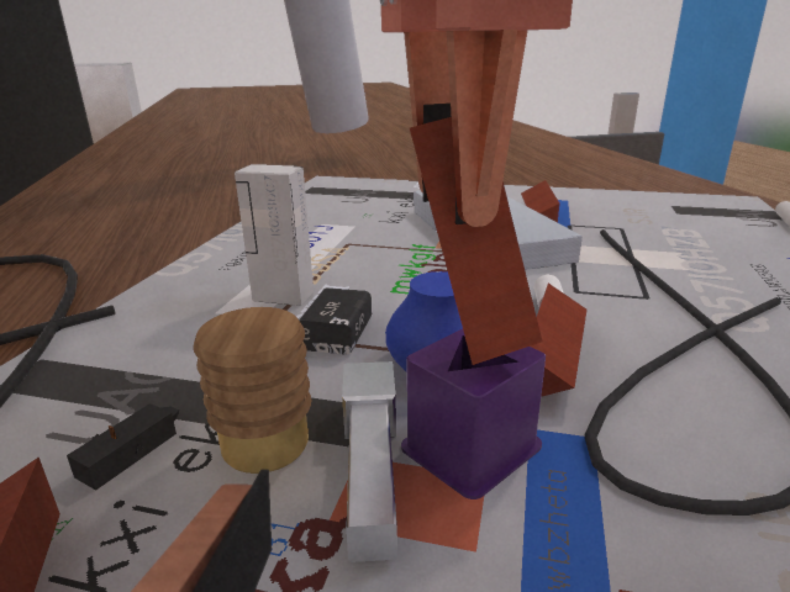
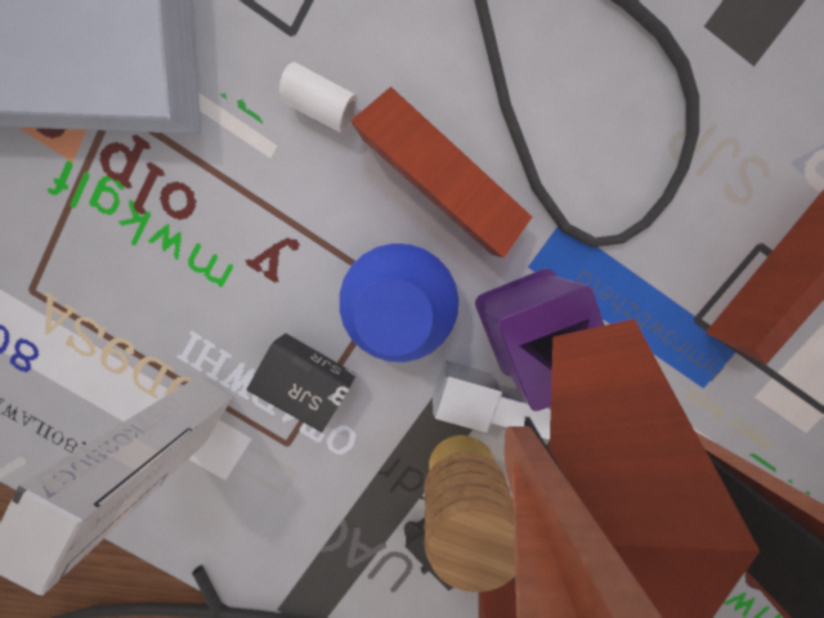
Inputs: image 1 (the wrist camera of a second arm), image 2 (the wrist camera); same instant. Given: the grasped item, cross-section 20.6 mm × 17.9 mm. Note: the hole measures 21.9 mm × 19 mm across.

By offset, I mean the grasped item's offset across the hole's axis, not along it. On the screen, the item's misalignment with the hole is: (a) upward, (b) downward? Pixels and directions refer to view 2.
(a) upward
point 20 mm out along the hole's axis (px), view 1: (479, 294)
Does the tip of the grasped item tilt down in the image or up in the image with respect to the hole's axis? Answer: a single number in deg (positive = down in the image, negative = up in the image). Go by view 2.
-9
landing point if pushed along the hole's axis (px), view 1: (498, 366)
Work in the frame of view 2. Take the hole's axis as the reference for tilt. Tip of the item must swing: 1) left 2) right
1
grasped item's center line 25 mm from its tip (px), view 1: (478, 263)
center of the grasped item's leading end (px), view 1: (500, 348)
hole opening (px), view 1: (476, 355)
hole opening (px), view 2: (560, 351)
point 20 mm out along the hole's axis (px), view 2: (593, 378)
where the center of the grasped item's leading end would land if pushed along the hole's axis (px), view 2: (588, 341)
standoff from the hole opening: 6 mm
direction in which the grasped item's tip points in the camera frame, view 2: [0.37, -0.32, 0.87]
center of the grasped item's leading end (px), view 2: (598, 347)
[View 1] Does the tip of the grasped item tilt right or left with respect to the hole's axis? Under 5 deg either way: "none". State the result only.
right
